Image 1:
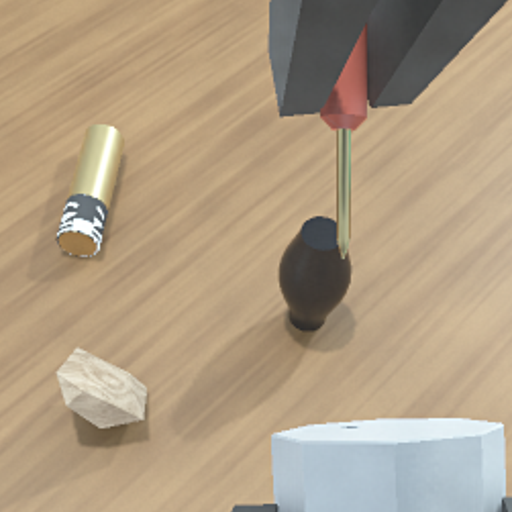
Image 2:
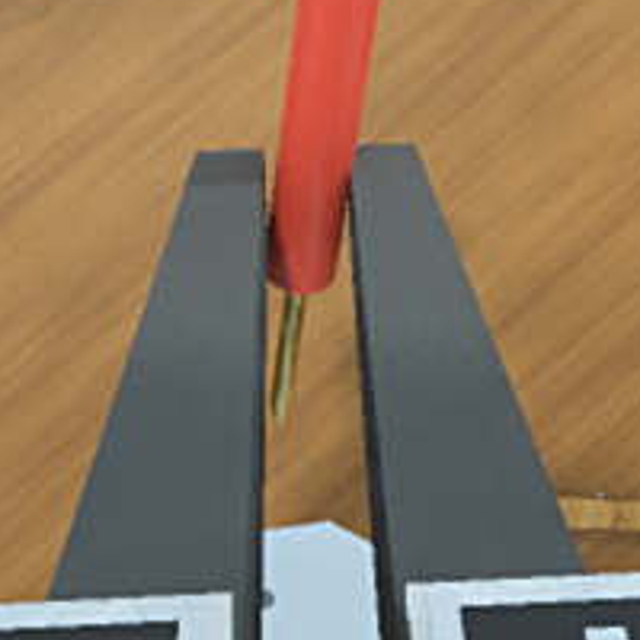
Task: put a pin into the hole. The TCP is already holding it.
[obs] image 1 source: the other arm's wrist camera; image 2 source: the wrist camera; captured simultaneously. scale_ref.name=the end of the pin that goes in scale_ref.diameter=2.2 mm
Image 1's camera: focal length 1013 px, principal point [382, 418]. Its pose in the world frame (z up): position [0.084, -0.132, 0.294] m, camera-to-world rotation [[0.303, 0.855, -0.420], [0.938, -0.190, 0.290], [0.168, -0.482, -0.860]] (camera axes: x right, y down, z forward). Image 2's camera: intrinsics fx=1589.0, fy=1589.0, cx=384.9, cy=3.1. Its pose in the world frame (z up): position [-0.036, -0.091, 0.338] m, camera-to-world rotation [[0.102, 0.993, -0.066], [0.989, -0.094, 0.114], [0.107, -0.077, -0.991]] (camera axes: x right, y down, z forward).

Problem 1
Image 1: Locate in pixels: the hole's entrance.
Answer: [350, 427]

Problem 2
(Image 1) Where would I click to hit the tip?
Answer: [343, 259]

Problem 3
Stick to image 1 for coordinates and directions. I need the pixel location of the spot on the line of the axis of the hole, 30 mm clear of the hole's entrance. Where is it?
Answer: [341, 234]

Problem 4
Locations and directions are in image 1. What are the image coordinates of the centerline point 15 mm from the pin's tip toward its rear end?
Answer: [343, 160]

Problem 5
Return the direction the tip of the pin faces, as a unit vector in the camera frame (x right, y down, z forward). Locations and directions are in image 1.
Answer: [-0.01, 0.99, 0.14]

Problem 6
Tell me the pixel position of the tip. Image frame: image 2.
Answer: [277, 423]

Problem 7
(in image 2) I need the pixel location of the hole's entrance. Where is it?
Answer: [261, 598]

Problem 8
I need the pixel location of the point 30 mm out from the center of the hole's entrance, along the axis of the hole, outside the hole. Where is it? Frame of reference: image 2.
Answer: [279, 394]

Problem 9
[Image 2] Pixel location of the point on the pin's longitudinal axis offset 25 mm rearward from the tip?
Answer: [303, 239]

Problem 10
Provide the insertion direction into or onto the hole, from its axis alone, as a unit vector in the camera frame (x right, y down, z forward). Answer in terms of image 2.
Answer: [-0.10, 0.88, 0.47]

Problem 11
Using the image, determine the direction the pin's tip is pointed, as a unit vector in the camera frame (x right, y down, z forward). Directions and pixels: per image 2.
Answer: [-0.14, 0.84, 0.52]

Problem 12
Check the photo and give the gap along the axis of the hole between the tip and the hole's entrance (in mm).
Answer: 26

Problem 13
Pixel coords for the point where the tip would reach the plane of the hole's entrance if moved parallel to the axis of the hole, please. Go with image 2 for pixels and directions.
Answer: [261, 600]

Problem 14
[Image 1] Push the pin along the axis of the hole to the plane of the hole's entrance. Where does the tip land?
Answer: [350, 427]

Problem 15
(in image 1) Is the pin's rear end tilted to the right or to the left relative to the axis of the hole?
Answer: right

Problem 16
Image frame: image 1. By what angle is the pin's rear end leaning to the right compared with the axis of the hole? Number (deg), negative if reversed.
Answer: +3

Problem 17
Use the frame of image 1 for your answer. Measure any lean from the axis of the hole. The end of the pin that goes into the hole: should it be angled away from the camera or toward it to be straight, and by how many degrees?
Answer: Toward the camera, 3°

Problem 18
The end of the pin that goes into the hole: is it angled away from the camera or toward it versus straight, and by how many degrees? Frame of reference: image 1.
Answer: Away from the camera, 3°

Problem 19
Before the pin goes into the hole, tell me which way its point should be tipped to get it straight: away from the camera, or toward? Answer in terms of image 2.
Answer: Toward
